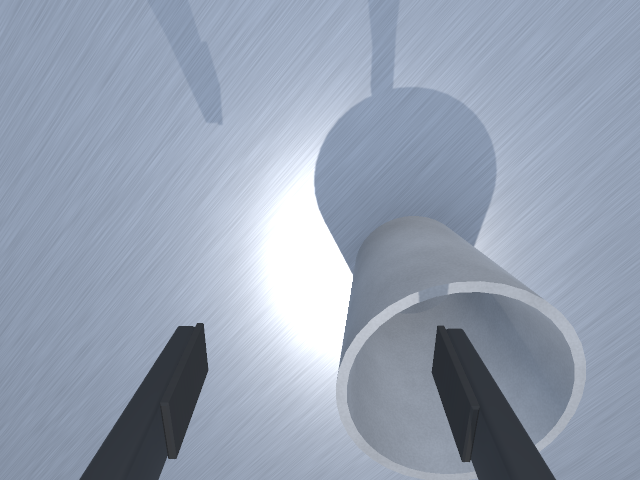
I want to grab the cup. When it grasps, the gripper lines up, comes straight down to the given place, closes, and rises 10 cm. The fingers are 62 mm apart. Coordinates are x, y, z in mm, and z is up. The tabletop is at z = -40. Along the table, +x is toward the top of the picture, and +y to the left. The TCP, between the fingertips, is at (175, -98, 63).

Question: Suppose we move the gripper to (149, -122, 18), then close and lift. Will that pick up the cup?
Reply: Yes
